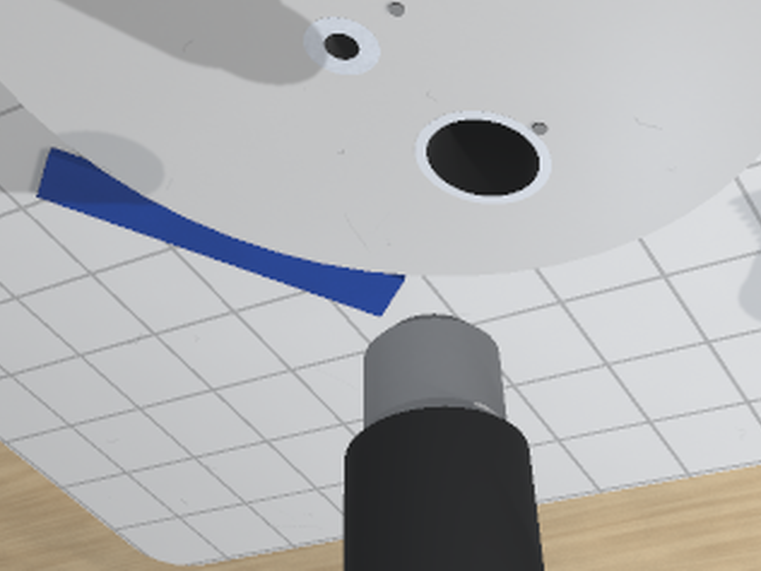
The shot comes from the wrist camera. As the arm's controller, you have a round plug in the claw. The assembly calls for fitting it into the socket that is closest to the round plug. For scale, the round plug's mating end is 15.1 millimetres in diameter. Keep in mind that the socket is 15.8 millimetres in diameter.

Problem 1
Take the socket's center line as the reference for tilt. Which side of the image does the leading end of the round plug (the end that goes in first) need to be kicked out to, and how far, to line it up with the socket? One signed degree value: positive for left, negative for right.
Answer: -12°

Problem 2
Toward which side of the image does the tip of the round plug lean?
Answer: Left

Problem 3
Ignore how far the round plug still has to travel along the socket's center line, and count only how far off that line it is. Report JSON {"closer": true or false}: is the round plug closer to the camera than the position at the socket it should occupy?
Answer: {"closer": true}

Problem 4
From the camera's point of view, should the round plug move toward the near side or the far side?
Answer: Toward the far side.

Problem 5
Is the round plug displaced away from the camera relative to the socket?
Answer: No

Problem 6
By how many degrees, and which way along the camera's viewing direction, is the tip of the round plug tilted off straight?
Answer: 4° away from the camera

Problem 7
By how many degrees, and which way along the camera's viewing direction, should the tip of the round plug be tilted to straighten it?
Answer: 4° toward the camera

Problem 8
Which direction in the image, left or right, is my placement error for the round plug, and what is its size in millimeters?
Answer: Left, 2.2 mm

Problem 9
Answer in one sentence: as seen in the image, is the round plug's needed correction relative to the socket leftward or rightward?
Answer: Its needed correction is rightward.
